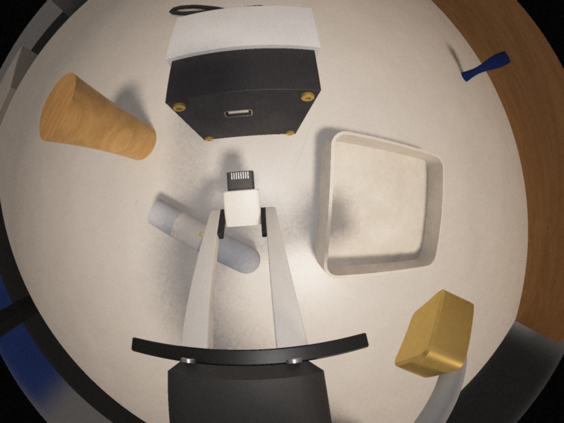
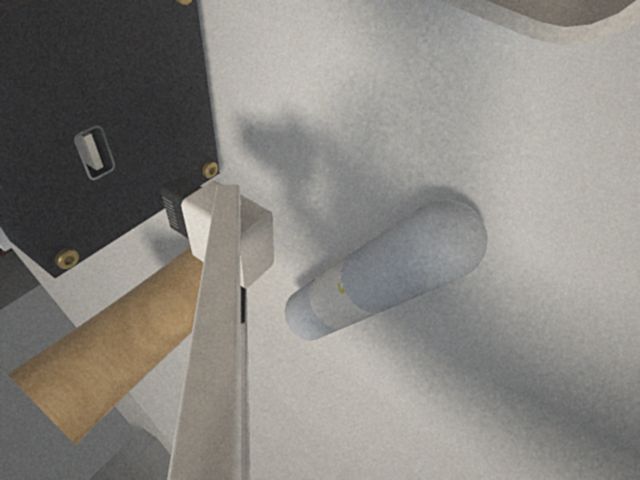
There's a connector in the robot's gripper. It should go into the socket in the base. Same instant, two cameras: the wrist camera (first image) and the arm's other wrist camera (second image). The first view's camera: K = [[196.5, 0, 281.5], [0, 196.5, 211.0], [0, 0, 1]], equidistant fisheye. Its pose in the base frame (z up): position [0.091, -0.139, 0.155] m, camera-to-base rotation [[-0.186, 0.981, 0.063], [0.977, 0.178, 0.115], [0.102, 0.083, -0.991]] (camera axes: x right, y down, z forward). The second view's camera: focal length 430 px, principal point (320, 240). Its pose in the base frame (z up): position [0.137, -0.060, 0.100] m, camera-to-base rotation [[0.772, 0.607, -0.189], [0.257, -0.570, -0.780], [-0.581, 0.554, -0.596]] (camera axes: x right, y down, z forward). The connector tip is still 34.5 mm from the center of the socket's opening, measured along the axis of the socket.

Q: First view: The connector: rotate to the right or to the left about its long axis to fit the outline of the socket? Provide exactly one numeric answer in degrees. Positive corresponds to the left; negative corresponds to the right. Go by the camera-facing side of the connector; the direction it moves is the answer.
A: 0
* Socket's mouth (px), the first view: (238, 113)
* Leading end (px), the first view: (240, 172)
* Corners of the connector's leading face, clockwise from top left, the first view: (226, 172), (253, 170), (253, 171), (228, 173)
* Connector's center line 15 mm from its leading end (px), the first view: (242, 199)
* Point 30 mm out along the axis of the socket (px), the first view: (240, 163)
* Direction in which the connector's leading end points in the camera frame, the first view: [-0.07, -0.99, -0.09]
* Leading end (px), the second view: (176, 202)
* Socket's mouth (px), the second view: (95, 153)
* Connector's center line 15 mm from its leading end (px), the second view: (217, 226)
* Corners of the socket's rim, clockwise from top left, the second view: (75, 137), (99, 126), (114, 167), (91, 179)
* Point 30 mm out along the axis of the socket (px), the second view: (164, 195)
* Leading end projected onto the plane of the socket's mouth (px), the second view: (95, 153)
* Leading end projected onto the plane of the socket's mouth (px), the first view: (238, 113)
